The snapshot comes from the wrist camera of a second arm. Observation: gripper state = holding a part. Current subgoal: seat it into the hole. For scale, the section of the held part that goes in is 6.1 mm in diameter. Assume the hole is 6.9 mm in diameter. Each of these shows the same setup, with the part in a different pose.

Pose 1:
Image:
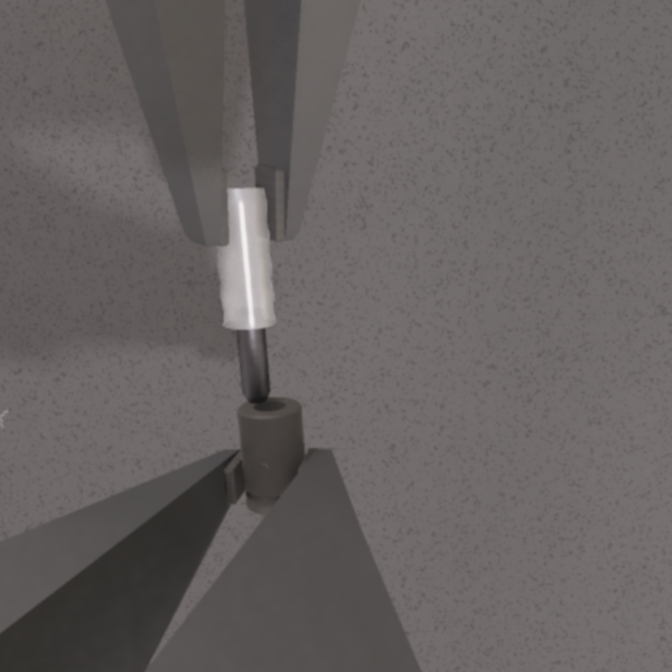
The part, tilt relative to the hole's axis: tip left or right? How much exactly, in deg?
0°
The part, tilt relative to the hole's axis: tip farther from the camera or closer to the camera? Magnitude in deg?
0°
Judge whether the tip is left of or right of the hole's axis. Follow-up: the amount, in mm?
2.5 mm left
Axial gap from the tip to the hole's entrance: 0.2 mm

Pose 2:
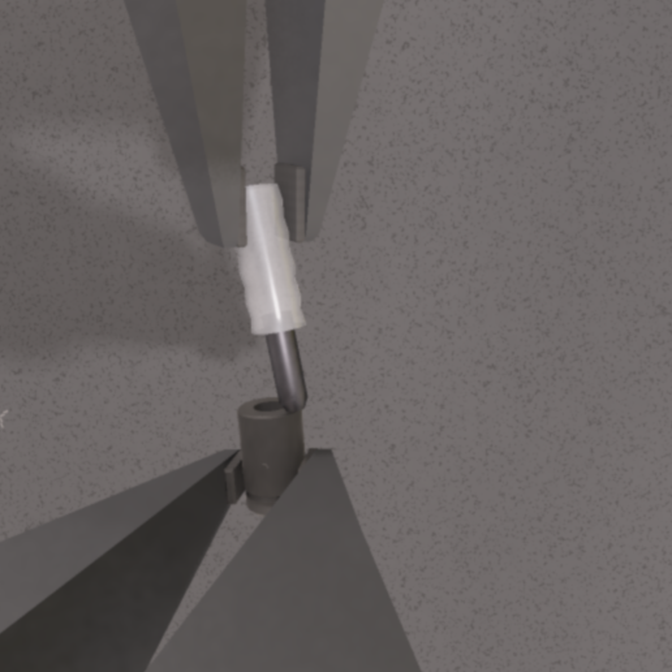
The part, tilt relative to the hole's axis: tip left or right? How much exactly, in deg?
7° right
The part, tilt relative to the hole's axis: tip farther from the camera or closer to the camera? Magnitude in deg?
5° closer
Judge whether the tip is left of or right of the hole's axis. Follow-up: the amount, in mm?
5.3 mm right
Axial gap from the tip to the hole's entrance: 0.8 mm

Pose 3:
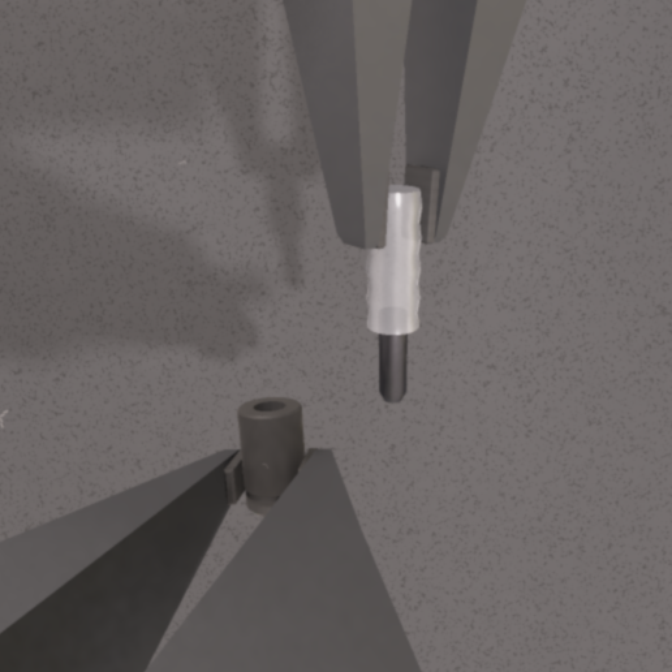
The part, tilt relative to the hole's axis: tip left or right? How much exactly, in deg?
1° left
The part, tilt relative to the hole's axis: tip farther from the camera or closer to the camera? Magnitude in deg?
8° farther
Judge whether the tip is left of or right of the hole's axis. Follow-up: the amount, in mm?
26.6 mm right
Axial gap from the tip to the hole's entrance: 0.4 mm

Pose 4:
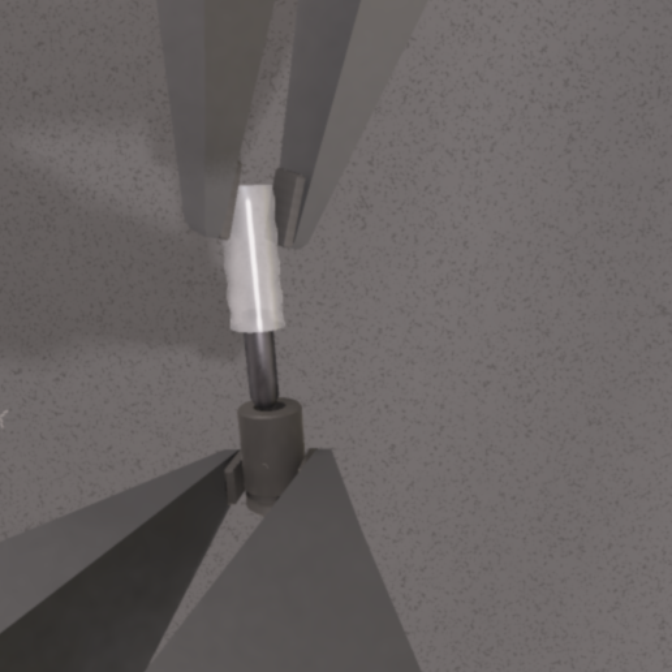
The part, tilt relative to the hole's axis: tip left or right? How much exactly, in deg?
0°
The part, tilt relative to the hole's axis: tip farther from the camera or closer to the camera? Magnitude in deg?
0°
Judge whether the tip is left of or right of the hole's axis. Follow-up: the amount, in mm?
0.8 mm left
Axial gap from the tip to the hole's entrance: 0.7 mm
